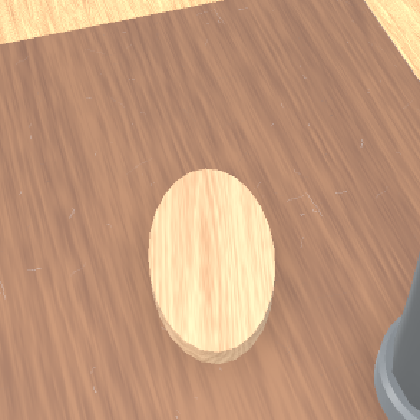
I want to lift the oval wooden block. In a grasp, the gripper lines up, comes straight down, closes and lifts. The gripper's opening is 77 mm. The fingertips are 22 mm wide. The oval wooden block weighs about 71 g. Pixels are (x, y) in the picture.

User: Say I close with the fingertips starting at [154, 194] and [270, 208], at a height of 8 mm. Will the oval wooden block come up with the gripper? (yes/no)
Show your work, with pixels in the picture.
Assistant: Way in: clear.
The fingers overlap it by 6 mm from their tips.
Width at the pads: 66 mm
Once gripped, the pads press on it about 20° from head-on.
Weight: about 71 g
Center of mass: [211, 259], 46 mm horizontally from the middle of where it's gripped
The pads can hold that.
Answer: yes
